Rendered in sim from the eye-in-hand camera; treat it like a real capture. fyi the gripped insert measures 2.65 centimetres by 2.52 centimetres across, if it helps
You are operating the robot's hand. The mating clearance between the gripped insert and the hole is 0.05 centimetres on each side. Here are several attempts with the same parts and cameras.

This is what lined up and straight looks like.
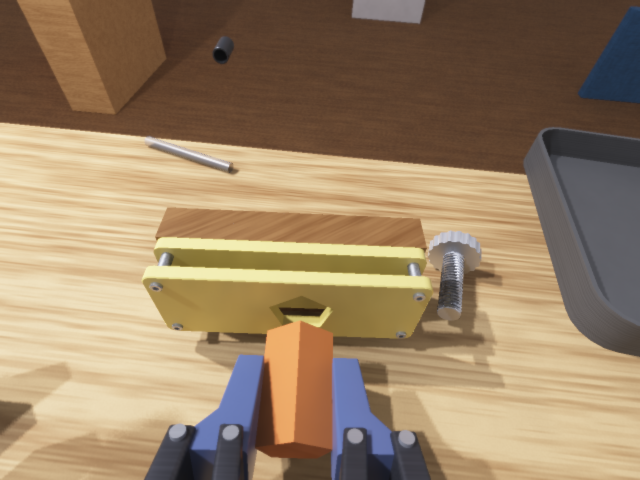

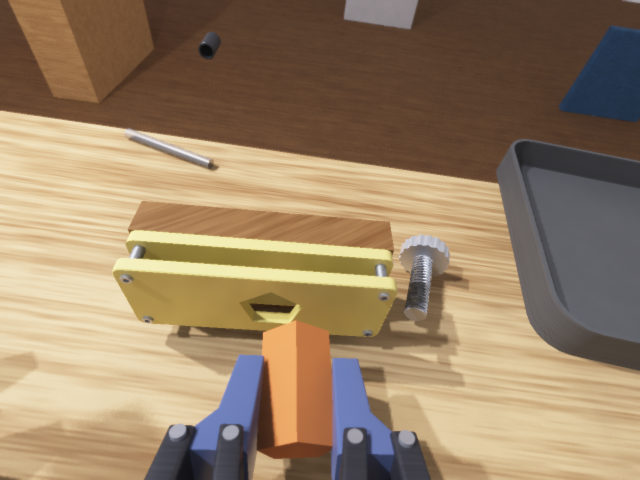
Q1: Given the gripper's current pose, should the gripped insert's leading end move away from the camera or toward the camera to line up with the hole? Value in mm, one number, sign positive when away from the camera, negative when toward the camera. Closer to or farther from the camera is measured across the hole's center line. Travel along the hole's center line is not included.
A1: 3.9
